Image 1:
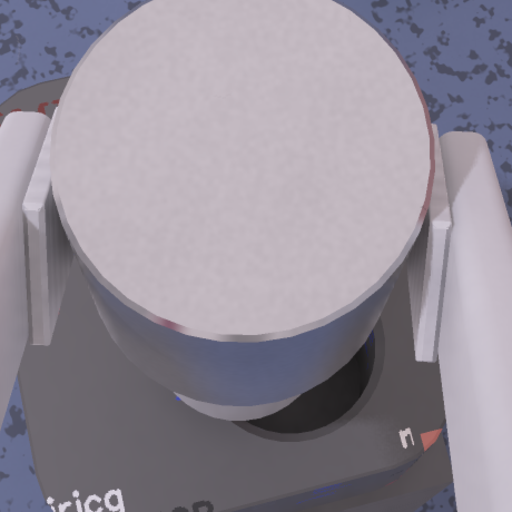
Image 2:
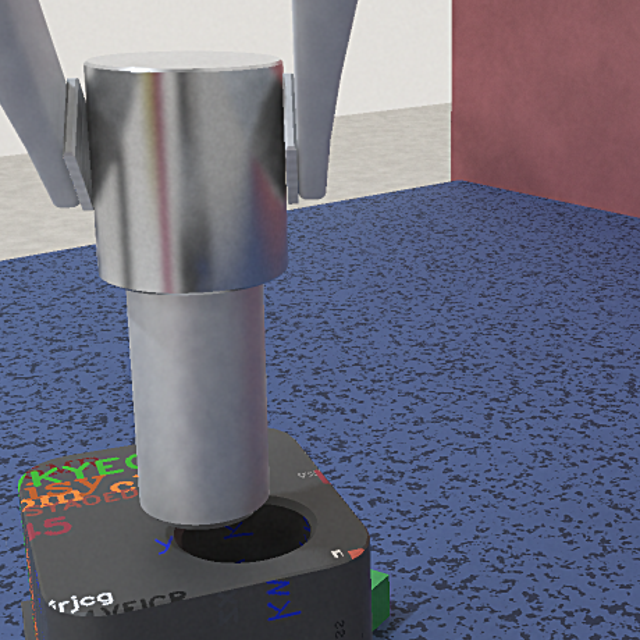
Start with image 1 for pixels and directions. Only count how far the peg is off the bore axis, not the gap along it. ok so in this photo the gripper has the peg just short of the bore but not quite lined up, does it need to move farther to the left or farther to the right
farther to the right

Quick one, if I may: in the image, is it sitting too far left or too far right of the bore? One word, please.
left

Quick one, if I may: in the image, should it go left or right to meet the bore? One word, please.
right
